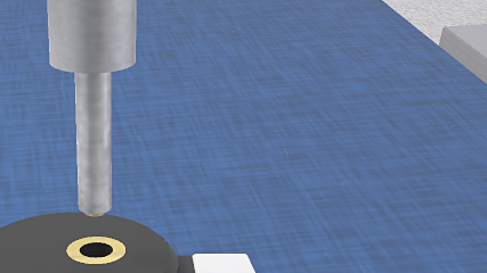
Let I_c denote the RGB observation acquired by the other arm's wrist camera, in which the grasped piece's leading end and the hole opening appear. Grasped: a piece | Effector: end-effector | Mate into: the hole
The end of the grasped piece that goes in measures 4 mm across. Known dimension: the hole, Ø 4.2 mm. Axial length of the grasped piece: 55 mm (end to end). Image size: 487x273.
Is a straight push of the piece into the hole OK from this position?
Yes. It's lined up and straight, so push it straight in.
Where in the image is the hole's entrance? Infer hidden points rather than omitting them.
(96, 250)
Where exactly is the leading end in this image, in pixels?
(95, 211)
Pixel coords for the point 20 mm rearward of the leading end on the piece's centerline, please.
(92, 42)
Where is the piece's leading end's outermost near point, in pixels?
(95, 216)
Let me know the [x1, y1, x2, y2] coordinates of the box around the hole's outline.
[79, 242, 113, 258]
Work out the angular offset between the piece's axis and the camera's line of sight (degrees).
65°
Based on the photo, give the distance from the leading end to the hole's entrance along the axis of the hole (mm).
5.2 mm
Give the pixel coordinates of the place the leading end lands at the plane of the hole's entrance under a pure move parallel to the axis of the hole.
(95, 250)
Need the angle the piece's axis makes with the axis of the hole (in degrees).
0°
